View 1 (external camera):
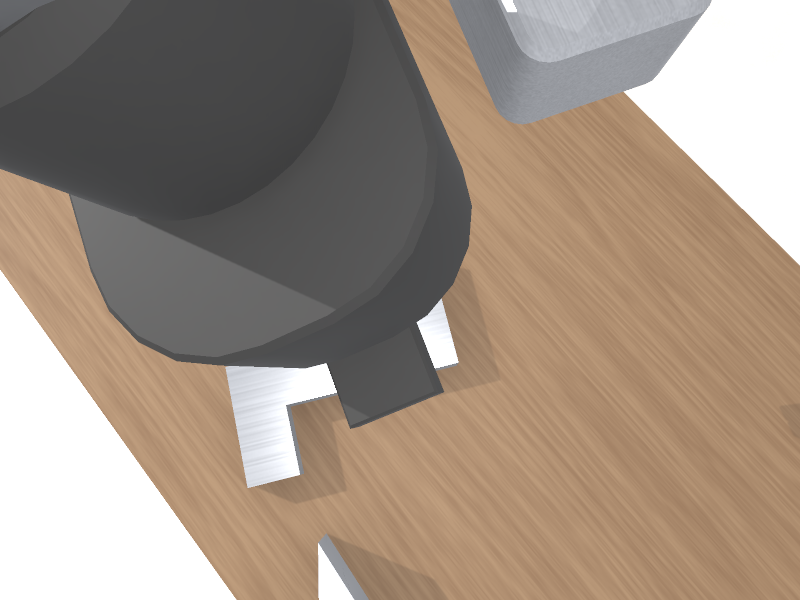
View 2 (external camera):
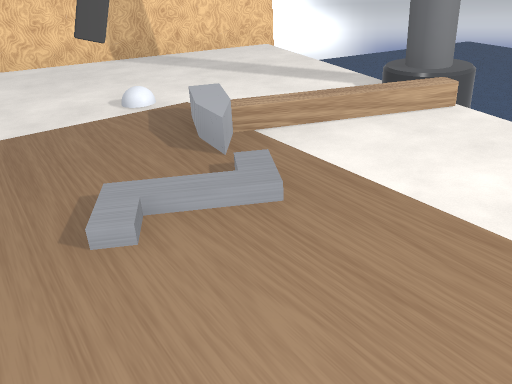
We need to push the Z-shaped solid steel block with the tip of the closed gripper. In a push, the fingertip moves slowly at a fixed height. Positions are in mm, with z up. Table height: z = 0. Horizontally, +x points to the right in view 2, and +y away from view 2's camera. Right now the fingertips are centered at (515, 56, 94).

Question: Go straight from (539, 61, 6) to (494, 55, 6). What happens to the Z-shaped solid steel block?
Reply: It slides, and turns clockwise by about 15° (seen from above).
